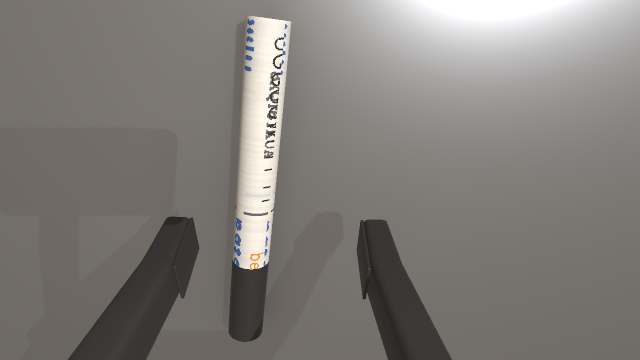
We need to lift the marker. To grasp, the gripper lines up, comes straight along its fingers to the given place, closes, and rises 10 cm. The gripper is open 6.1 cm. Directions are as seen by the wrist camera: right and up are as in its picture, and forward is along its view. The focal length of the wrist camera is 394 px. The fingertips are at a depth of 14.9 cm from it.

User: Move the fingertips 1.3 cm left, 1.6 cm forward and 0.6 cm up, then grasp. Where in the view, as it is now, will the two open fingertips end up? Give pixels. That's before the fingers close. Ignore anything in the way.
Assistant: (177, 212) and (324, 214)

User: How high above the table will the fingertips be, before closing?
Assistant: 1.0 cm

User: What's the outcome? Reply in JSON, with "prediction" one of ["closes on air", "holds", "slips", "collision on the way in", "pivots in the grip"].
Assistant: {"prediction": "holds"}

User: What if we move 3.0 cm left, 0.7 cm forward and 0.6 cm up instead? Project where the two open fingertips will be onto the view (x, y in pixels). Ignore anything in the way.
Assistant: (125, 214) and (281, 217)

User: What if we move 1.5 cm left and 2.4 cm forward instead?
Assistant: (179, 225) and (319, 227)

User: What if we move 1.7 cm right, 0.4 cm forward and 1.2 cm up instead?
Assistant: (242, 200) and (399, 203)

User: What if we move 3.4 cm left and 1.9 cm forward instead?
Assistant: (131, 226) and (275, 228)

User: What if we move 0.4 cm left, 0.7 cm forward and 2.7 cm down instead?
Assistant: (191, 300) and (346, 301)

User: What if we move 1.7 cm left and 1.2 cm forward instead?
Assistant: (163, 229) and (314, 231)

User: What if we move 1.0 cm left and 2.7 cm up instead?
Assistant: (170, 161) and (332, 164)
